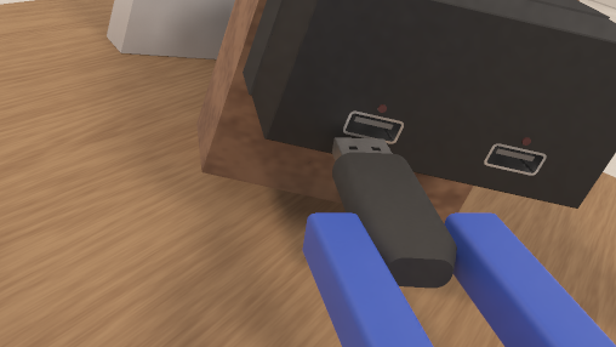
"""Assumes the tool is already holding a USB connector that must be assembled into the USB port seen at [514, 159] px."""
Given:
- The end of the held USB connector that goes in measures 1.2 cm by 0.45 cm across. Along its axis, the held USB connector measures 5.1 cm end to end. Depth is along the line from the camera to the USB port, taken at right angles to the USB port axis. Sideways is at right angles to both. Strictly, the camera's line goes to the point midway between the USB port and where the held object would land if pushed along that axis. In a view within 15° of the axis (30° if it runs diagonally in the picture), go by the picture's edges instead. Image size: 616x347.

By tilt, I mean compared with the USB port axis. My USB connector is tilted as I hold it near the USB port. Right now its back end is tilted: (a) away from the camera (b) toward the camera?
b
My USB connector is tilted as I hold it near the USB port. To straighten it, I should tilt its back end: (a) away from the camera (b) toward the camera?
a
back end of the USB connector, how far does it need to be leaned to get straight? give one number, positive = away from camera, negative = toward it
+2°
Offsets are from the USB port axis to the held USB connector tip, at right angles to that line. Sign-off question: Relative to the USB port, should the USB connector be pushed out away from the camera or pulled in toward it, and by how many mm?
Out away from the camera, 29.6 mm
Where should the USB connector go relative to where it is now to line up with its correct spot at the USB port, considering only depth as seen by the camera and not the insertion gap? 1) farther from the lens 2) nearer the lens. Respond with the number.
1
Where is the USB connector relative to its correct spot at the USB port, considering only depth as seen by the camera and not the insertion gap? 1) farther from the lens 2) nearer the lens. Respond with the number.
2
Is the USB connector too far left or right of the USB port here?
left
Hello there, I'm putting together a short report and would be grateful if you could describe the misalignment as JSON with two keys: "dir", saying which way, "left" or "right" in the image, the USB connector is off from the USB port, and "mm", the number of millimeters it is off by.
{"dir": "left", "mm": 27.1}
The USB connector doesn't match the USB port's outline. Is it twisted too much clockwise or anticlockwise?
anticlockwise
